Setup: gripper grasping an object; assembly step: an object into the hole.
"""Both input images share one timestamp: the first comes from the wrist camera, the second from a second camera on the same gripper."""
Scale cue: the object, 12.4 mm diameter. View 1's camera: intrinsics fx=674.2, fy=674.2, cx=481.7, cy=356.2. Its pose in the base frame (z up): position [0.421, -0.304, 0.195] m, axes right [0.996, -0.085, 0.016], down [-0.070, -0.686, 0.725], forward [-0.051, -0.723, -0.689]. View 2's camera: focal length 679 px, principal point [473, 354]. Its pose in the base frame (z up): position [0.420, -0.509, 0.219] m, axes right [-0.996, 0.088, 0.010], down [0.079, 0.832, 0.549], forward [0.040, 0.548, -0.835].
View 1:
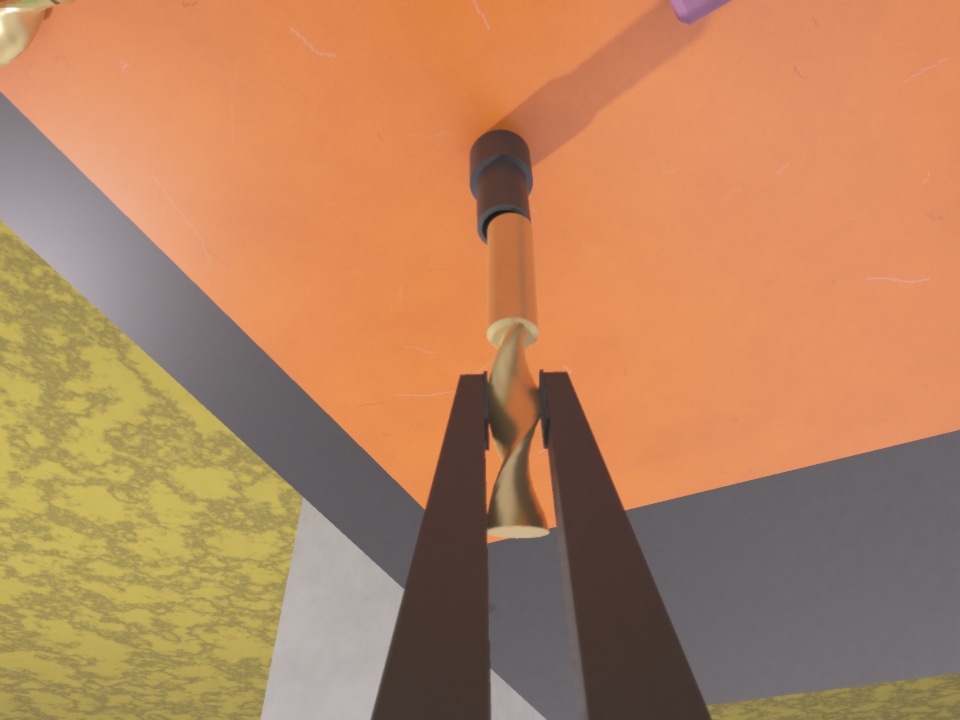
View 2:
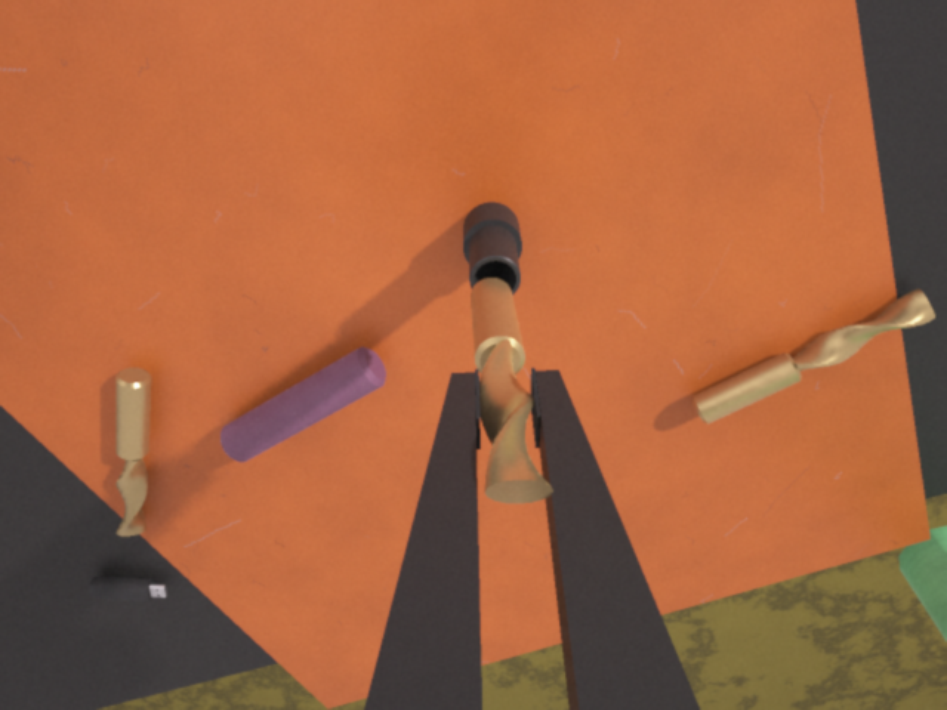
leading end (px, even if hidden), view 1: [510, 227]
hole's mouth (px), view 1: [504, 228]
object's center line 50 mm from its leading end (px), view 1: [513, 373]
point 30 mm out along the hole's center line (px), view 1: [508, 299]
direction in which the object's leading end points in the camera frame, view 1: [0.01, -0.78, 0.62]
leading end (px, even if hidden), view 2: [490, 295]
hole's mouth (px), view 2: [495, 280]
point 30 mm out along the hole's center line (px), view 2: [499, 332]
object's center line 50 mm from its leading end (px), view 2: [503, 382]
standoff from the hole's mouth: 0.40 cm
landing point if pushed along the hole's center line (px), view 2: [490, 289]
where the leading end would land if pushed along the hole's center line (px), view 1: [509, 219]
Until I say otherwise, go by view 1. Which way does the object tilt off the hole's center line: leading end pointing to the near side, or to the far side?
near side
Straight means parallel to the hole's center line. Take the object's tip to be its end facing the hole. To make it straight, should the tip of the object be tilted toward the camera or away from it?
The tip should be tilted 4.8° away from the camera.
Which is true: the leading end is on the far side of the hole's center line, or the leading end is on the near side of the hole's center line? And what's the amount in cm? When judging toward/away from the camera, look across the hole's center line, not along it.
near side, 0.30 cm
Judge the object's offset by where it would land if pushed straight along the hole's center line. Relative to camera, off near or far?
Near
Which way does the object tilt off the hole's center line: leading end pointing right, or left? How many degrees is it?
right, 1.8°
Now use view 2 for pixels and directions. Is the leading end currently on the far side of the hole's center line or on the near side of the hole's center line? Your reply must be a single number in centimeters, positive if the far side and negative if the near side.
0.30
